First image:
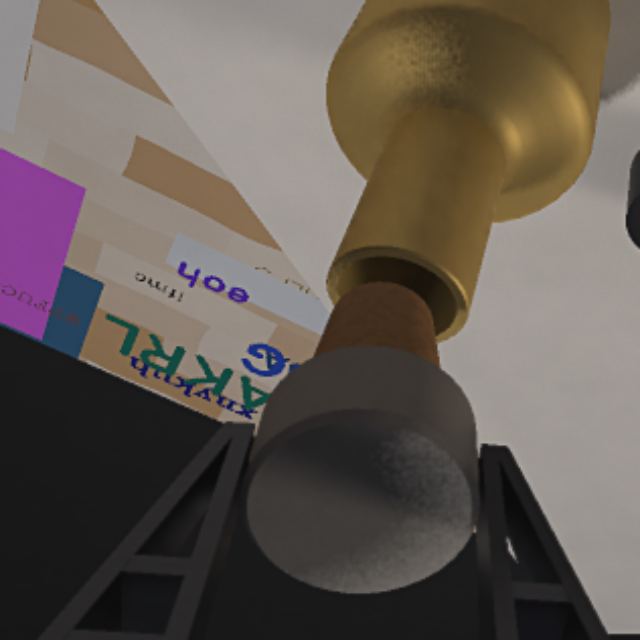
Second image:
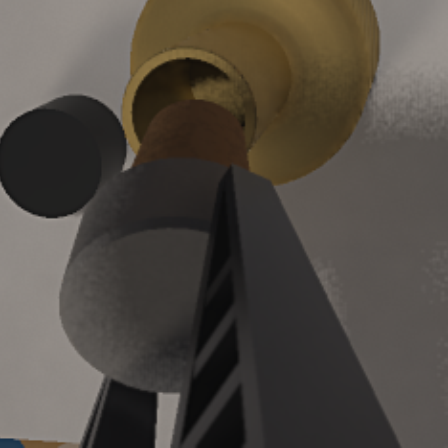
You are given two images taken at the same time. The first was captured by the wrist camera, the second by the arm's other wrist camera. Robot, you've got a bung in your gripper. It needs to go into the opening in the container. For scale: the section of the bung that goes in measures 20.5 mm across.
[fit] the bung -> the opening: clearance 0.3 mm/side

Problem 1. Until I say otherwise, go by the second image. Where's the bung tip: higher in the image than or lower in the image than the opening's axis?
lower

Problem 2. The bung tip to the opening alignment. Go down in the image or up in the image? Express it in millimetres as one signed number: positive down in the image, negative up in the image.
-2.2

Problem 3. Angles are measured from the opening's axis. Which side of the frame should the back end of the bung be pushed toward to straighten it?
Left

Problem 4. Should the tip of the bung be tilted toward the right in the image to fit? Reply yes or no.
yes

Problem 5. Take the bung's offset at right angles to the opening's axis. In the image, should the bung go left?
Yes

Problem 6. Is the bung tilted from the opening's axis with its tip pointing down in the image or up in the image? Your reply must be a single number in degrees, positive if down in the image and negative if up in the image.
-18
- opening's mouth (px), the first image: [396, 299]
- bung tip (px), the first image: [381, 327]
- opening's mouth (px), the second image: [187, 115]
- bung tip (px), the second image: [195, 142]
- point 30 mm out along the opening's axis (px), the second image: [130, 161]
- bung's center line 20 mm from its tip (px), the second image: [185, 217]
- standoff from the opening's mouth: 9.9 mm
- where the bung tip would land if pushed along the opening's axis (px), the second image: [210, 128]
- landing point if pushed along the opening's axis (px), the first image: [397, 281]

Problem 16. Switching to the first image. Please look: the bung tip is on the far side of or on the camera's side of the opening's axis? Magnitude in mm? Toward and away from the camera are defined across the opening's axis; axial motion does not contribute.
4.6 mm to the camera's side

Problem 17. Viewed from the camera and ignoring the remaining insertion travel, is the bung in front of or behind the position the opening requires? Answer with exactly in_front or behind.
in_front
